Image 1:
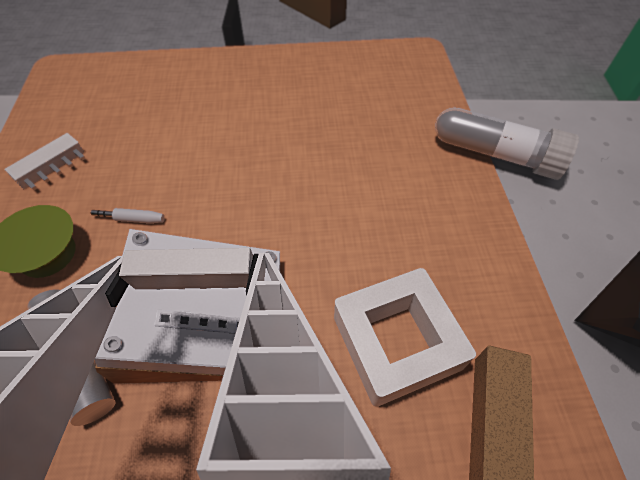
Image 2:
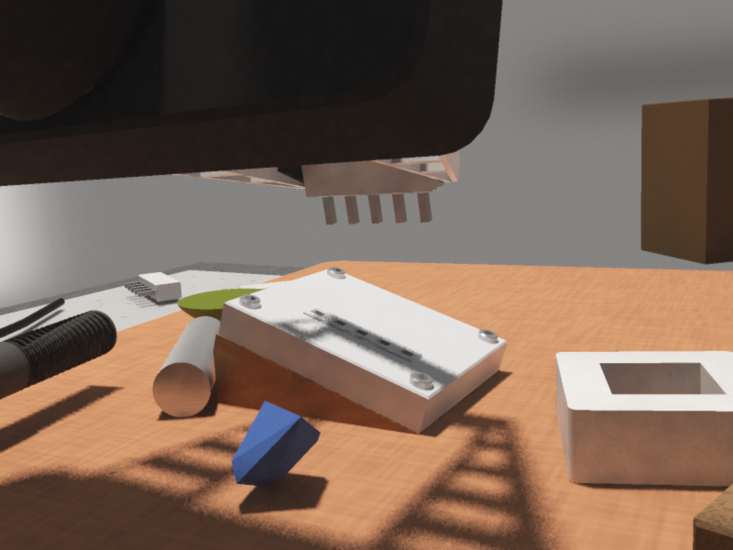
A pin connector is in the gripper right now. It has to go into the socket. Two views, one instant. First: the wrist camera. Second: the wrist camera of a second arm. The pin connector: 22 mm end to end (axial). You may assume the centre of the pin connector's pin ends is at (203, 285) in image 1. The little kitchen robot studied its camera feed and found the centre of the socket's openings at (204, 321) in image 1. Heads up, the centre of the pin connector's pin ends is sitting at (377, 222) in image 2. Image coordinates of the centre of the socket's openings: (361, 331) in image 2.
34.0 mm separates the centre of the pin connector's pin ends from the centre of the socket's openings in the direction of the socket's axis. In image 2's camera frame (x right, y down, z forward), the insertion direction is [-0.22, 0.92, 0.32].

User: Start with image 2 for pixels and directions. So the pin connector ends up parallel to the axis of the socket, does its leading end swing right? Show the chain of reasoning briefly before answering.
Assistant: Leading end at (377, 222)
10 mm back along its center line: (372, 188)
If it were straight, that would be at (385, 189)
The difference has a component of 12.4 px left
At about 3.48 px/mm, that's 12.4 / 3.48 = 3.6 mm
Its rear end leans asin(3.6 / 10) = 21° that way, so its leading end points right
Final answer: no

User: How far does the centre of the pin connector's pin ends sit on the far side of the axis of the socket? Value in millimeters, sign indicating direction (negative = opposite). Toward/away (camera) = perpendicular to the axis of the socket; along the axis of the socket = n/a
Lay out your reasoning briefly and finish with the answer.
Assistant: Image 2: leading end at (377, 222), socket at (361, 331)
Image 1: leading end at (203, 285), socket at (204, 321)
Let g be the gap along the axis, d the offset away from image 2's camera, and s the offset to the right in image 2
s ≈ -3.0 mm
In image 2 it looks 31.8 mm out along the axis: 0.92 g + 0.39 d = 31.8
In image 1 it looks 12.5 mm out along the axis: 0.38 g + 0.78 d + 0.49 s = 12.5
Solving: g = 34.0 mm, d = 1.3 mm
Final answer: 1.3

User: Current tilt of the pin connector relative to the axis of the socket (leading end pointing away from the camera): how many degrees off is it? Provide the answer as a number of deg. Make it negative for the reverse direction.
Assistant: -3

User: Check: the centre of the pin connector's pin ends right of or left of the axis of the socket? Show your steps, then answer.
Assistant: Leading end at (377, 222), socket at (361, 331)
Gap along the axis ≈ 34.0 mm
Pushed straight in, it lands at (352, 327)
Its miss has a component of 9.9 px left
Scale that way ≈ 3.28 px/mm
Offset = 9.9 / 3.28 = 3.0 mm
Final answer: left
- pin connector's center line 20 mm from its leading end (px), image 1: (187, 263)
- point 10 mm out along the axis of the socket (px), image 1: (206, 312)
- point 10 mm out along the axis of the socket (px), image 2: (369, 301)
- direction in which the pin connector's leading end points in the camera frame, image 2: [0.14, 0.96, 0.26]
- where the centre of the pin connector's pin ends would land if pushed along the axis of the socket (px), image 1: (196, 321)
